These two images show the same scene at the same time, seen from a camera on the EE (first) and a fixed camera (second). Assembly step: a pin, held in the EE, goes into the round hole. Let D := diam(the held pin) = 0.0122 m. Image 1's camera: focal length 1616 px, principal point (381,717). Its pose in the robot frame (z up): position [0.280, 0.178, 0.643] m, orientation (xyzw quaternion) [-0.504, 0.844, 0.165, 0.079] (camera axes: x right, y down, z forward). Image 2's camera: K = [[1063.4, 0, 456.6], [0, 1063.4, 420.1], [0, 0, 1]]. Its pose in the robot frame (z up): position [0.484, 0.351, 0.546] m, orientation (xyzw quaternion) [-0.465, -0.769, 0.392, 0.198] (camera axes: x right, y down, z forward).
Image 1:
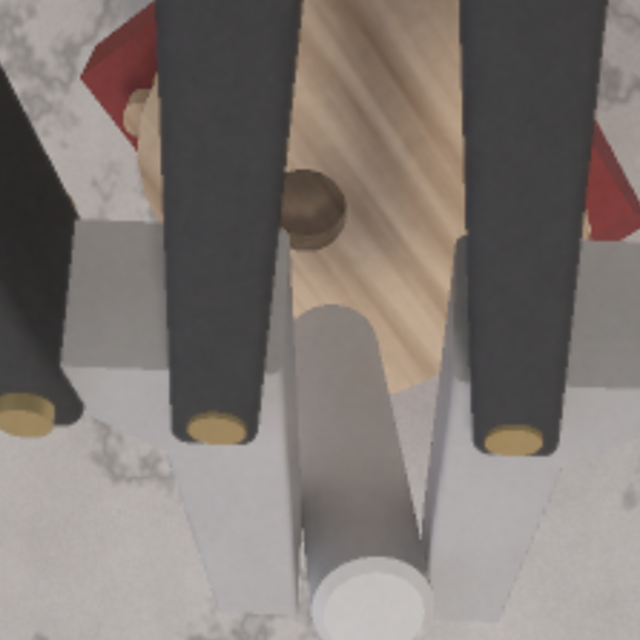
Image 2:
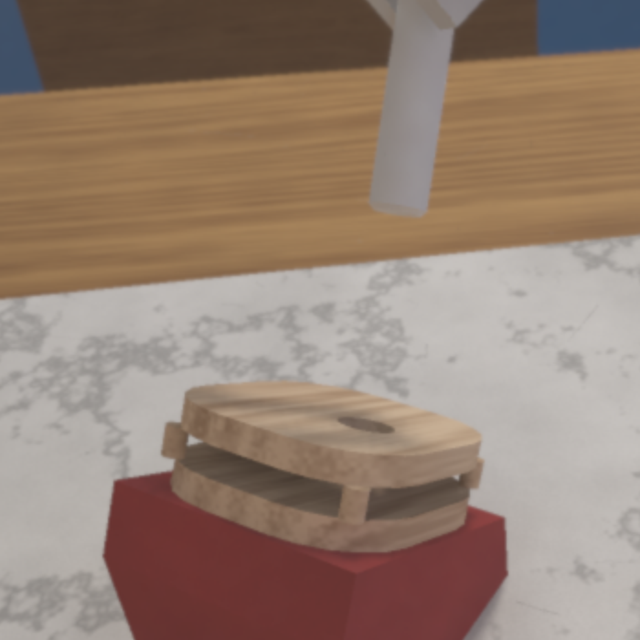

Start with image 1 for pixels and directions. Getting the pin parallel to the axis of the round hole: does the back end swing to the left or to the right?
Left
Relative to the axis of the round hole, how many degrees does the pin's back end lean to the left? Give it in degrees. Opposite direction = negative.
-6.1
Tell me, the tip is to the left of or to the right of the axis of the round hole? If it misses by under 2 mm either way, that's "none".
Right
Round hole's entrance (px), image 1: (304,211)
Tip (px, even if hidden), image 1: (329,345)
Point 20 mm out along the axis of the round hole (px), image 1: (298,265)
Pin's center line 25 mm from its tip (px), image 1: (345,442)
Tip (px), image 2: (396,213)
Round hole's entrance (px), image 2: (366,425)
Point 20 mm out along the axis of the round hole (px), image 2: (384,332)
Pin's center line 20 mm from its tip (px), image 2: (411,116)
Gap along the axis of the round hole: 44.5 mm
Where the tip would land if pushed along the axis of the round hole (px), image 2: (357,418)
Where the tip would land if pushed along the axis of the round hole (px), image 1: (339,212)
